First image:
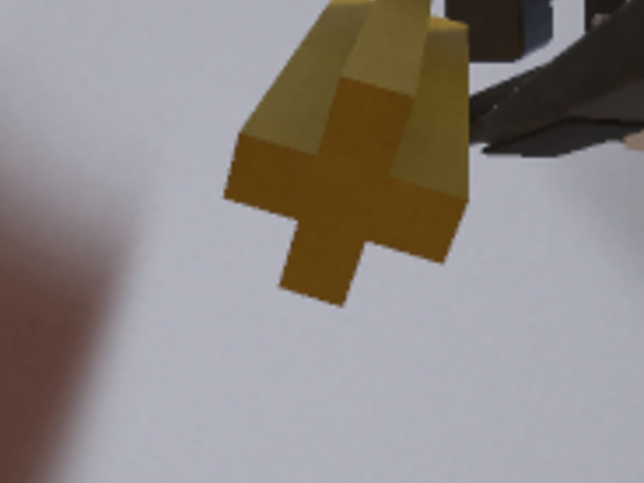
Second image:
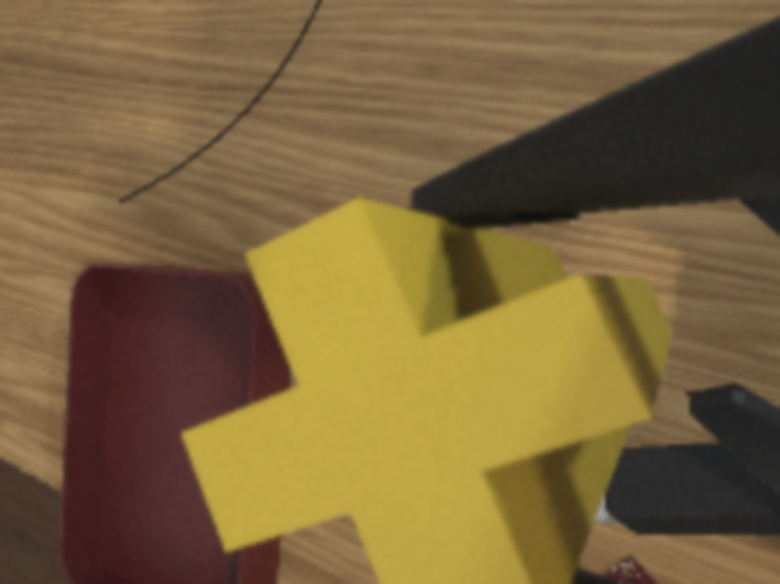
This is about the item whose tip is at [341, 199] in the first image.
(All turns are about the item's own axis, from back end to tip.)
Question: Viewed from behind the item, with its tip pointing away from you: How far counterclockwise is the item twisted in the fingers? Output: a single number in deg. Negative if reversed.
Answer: 24
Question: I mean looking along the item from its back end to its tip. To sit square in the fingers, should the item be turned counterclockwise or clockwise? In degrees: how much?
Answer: clockwise, 24 degrees
